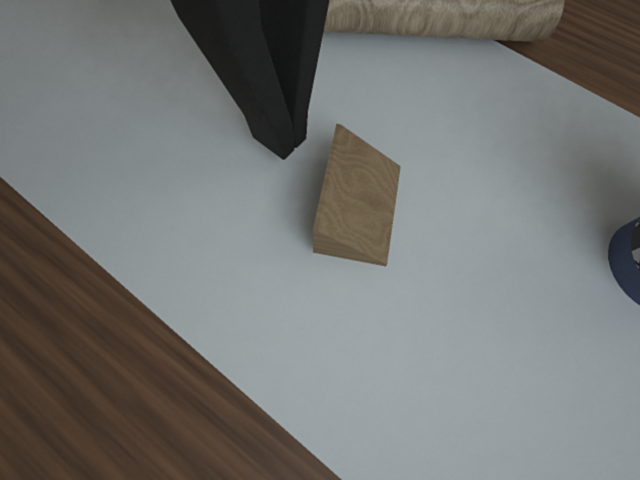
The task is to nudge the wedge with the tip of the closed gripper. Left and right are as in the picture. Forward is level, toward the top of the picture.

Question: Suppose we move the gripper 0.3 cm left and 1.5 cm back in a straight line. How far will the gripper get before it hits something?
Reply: All the way
